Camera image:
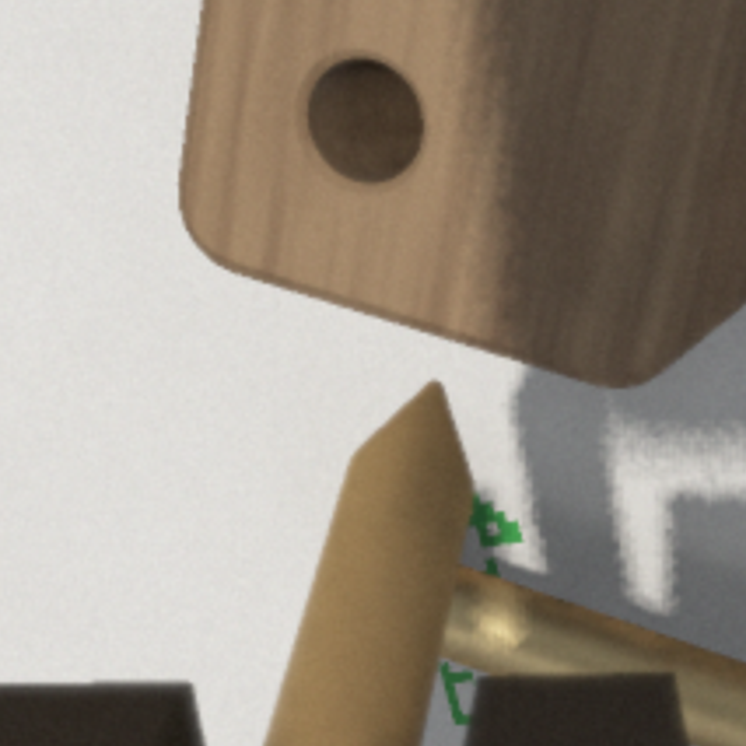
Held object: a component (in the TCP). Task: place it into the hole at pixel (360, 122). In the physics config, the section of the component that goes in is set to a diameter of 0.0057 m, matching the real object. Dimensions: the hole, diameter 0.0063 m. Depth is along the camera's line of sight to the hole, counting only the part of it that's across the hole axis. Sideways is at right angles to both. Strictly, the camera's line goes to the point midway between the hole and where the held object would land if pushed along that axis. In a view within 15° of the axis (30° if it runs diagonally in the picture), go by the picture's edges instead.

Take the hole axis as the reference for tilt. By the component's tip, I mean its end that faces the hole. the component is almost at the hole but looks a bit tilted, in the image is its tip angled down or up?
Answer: its tip is angled up.
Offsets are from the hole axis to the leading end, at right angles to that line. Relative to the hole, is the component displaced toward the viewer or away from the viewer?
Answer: Toward the viewer
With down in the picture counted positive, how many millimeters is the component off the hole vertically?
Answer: 12.9 mm
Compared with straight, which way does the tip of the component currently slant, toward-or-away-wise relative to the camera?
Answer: Away from the camera
